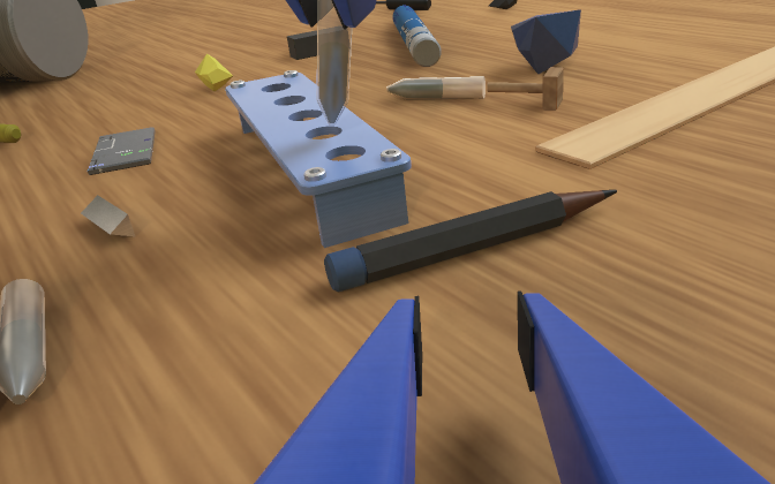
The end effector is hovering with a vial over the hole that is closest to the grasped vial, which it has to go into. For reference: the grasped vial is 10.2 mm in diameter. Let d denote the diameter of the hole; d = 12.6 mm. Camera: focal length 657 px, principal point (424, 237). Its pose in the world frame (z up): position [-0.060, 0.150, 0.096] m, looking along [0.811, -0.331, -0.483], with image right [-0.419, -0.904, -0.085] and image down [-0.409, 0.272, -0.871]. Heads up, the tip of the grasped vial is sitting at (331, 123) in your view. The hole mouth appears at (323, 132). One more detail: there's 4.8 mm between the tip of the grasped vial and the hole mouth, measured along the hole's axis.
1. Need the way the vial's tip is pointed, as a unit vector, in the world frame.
[0.32, 0.08, -0.94]
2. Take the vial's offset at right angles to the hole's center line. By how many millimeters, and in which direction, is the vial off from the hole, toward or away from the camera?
6 mm toward the camera
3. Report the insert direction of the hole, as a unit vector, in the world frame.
[0.00, 0.00, -1.00]
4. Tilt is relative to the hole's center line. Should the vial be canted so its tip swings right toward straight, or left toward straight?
Right
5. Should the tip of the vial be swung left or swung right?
It should be swung right.
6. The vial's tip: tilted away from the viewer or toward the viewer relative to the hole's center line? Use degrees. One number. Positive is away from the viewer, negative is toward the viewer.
+17
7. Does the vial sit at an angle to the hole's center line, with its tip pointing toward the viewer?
no
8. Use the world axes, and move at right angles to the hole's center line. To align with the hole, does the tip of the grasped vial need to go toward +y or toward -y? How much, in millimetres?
1 mm +y
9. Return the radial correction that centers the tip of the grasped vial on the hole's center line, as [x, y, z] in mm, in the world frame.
[6.6, 1.5, 0.0]
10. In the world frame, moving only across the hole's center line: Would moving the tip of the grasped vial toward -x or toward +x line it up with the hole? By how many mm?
7 mm +x
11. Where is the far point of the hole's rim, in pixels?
(322, 126)
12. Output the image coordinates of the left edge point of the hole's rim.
(305, 135)
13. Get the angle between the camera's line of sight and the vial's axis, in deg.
55
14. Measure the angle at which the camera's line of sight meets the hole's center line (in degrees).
71
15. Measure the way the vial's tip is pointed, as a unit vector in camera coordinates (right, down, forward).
[-0.13, 0.71, 0.69]
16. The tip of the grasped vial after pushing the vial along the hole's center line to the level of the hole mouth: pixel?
(333, 137)
